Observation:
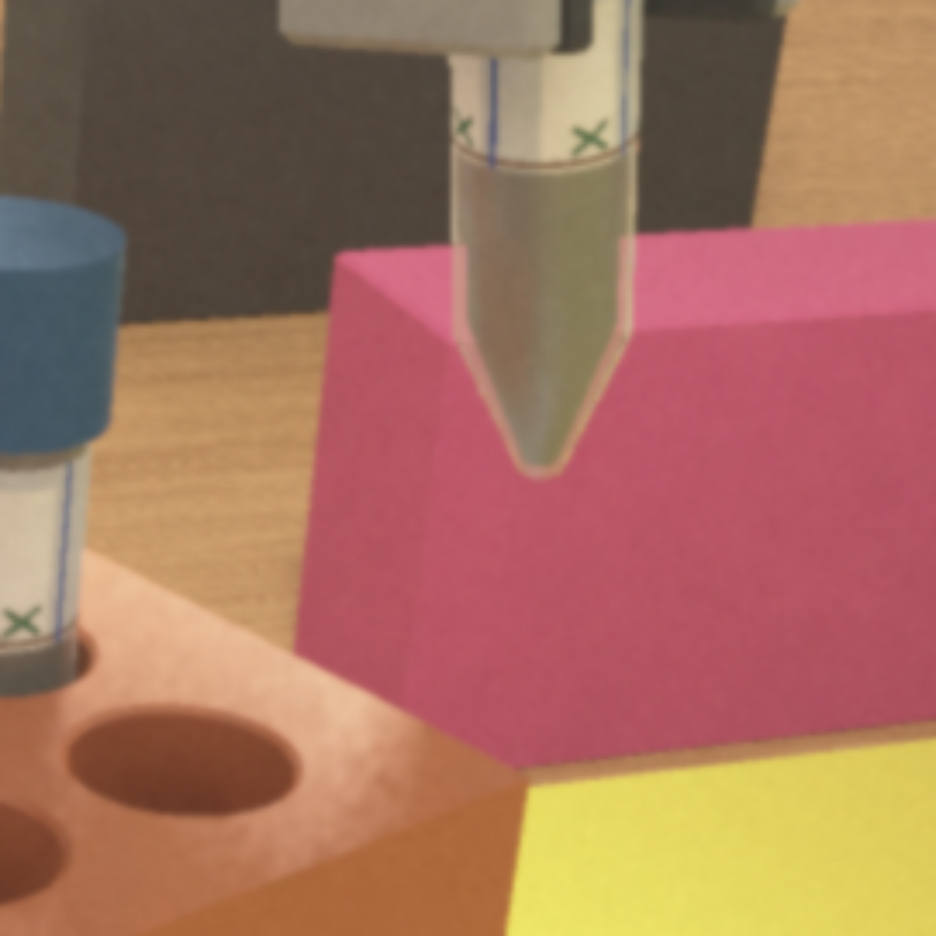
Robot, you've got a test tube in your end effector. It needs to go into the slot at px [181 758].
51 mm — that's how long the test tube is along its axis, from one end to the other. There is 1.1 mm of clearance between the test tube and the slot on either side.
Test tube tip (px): x=540, y=468
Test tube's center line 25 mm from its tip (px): x=544, y=134
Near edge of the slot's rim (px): x=169, y=811
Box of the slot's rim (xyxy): [66, 706, 295, 813]
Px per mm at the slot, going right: 16.2
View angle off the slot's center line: 63°
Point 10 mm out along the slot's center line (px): x=195, y=611
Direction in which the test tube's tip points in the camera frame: [0.09, 0.84, 0.53]
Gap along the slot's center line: 7.3 mm
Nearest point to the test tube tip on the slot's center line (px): x=191, y=651
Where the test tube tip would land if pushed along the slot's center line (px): x=526, y=563
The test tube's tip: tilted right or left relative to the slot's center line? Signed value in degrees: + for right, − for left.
7
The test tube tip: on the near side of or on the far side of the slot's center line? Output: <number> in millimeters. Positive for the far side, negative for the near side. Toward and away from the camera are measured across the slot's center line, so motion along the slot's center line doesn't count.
36.7
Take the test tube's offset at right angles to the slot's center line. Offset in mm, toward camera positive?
-36.7 mm
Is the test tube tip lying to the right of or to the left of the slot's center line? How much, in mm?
Right, 21.0 mm
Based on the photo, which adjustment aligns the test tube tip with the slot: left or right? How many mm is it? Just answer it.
Left, 21.0 mm
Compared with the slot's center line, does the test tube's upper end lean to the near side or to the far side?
Near side
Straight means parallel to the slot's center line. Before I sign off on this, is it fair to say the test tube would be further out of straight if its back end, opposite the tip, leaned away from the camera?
No
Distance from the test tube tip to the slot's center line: 42.3 mm
